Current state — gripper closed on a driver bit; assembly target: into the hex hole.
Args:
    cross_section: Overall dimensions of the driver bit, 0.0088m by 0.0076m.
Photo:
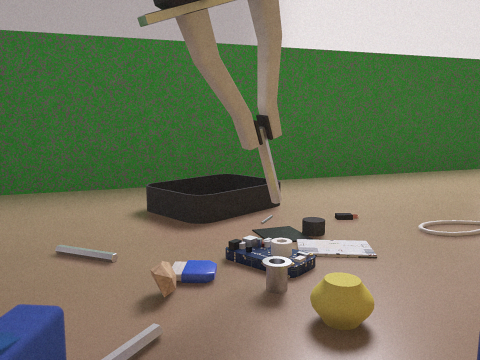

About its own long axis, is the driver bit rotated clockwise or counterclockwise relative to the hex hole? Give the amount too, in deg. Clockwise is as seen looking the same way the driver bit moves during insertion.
Can't tell exactly from this view: somewhere between 27 degrees clockwise and 17 degrees counterclockwise. A closer look or another angle would help.
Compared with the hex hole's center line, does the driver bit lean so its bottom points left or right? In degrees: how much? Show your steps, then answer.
Bottom at (277,201)
50 mm back along its center line: (263,145)
If it were straight, that would be at (277,140)
The difference has a component of 14.0 px left
At about 1.27 px/mm, that's 14.0 / 1.27 = 11.0 mm
Its top leans asin(11.0 / 50) = 13° that way, so its bottom points right
Final answer: Right, 13 degrees
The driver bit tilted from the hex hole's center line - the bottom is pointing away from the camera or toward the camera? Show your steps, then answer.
If it were straight, the driver bit would be seen about 78° from end-on
It's seen about 62° from end-on
Its top leans 78 - 62 = 16° toward the camera, so its bottom points away from the camera
Final answer: Away
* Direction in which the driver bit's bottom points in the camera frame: [0.25, 0.88, 0.40]
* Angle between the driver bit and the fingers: 0 degrees
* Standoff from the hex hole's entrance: 34.3 mm
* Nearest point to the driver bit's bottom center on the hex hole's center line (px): (282,200)
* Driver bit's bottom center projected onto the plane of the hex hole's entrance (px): (276,241)
